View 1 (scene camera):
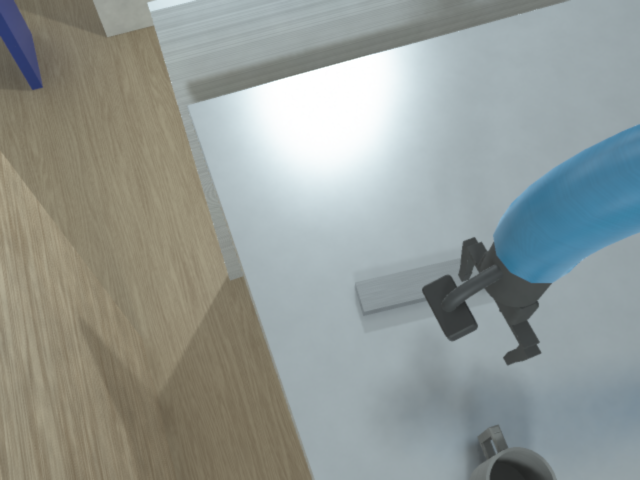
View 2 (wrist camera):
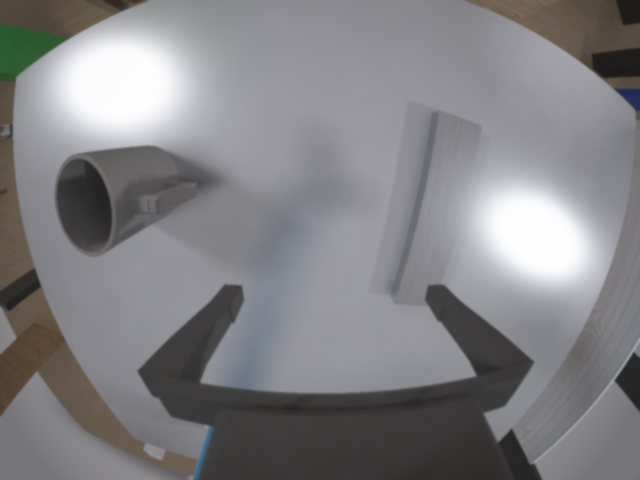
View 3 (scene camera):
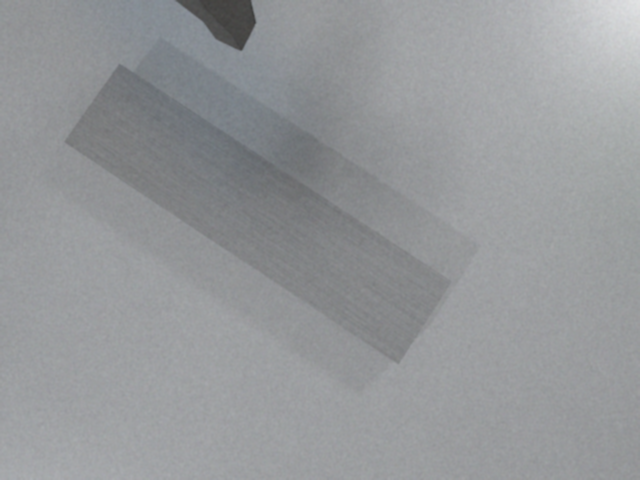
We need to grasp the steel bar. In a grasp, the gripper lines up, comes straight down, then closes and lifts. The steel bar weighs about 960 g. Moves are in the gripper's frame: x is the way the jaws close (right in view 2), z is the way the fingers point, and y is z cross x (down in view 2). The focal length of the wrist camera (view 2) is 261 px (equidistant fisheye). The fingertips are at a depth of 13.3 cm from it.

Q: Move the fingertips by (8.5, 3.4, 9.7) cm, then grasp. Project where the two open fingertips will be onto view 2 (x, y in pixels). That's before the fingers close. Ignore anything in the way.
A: (367, 268) and (461, 267)

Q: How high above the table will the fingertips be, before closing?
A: 0.6 cm

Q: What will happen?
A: It swings in the fingers, since they grip too far from its center of mass.

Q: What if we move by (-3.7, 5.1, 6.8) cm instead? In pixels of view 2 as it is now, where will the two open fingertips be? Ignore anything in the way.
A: (230, 298) and (344, 301)

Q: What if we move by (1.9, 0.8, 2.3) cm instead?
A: (285, 284) and (438, 283)

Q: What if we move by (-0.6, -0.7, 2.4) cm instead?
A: (243, 262) and (406, 263)

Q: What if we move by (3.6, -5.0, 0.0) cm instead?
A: (309, 197) and (497, 206)

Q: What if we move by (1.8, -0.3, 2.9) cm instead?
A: (283, 264) and (436, 264)

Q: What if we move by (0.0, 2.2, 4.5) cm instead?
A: (263, 285) and (398, 286)

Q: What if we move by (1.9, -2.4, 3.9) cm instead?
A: (285, 226) and (436, 229)

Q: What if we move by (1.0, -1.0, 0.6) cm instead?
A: (262, 271) and (441, 271)
